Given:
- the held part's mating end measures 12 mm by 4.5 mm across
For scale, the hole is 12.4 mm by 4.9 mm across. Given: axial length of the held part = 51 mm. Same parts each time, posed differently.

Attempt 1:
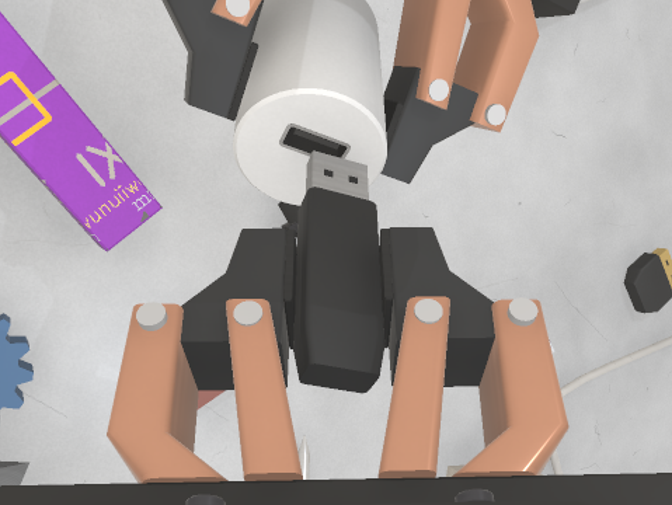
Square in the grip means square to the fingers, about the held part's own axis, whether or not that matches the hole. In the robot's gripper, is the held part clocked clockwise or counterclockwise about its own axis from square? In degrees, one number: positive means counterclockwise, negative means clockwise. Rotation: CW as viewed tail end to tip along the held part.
-20.2
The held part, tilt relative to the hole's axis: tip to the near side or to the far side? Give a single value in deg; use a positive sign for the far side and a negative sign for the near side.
0.0
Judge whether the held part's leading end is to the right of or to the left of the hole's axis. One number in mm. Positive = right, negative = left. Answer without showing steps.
4.5
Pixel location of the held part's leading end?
x=336, y=164
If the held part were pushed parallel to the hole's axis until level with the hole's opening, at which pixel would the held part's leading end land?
x=336, y=164

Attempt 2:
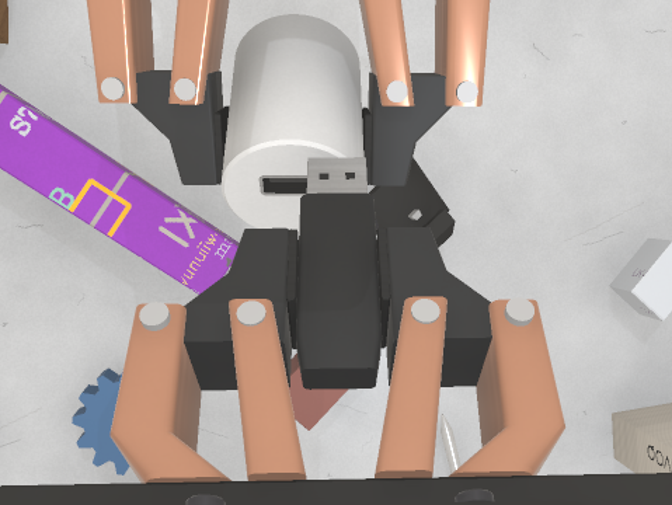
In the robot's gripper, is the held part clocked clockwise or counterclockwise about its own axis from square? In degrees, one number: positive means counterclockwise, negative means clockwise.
0.0
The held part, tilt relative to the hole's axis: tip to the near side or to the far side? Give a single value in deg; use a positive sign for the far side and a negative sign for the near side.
3.9
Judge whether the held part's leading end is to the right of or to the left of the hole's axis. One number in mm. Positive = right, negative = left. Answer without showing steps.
9.4
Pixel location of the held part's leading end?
x=336, y=164
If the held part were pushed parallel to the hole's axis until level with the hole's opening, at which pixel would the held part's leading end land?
x=336, y=163

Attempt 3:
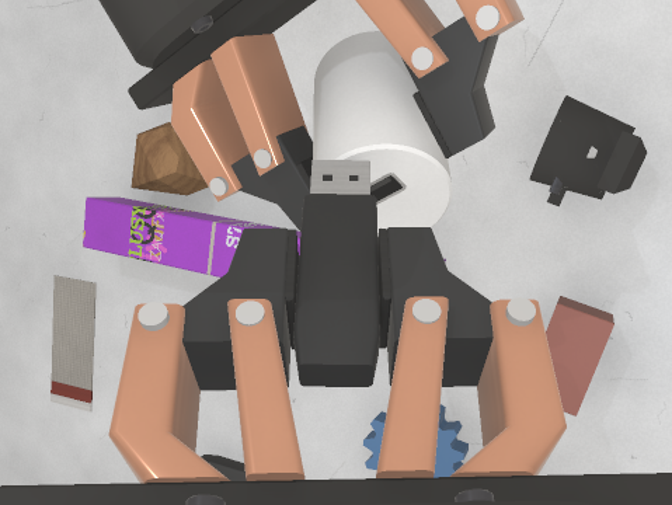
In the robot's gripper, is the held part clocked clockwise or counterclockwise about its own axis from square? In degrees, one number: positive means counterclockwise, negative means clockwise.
0.0
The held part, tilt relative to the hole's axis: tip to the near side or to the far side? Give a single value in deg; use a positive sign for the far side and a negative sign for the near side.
2.2
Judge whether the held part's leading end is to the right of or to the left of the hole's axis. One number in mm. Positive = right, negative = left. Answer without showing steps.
-6.9
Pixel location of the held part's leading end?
x=341, y=167
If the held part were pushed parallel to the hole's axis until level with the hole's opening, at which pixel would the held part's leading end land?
x=341, y=161
